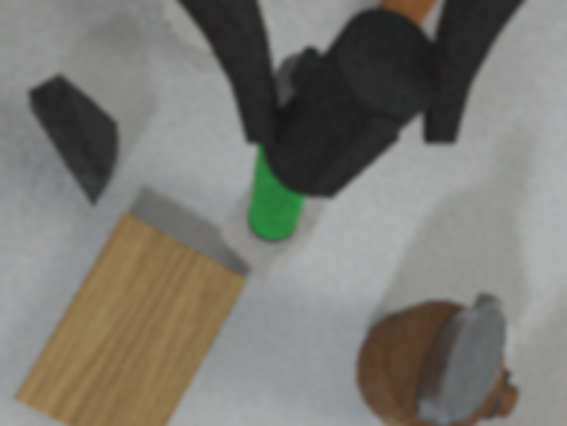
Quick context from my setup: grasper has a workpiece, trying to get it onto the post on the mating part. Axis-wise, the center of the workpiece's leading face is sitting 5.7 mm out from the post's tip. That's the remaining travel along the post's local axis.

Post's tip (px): (310, 55)
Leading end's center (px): (306, 154)
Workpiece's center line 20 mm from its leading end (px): (358, 97)
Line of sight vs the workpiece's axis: 31°
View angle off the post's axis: 27°
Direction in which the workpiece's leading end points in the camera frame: [-0.40, 0.20, 0.89]
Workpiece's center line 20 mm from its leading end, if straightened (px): (321, 103)
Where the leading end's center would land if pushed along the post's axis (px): (302, 166)
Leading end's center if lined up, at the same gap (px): (314, 38)
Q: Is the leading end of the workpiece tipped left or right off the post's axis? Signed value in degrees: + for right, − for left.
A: -14
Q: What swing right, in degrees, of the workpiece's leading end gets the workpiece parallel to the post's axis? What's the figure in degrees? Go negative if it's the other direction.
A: 14
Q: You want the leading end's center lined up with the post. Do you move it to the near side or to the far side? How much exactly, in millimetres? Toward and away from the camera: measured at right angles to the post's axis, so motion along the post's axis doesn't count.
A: 19.0 mm to the far side
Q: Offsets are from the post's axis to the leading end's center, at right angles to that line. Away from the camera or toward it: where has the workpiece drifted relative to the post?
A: Toward it
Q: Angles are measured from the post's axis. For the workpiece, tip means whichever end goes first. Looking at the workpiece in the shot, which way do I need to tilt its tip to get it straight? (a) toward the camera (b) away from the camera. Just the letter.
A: b
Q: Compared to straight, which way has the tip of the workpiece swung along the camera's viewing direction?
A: Toward the camera
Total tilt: 16°
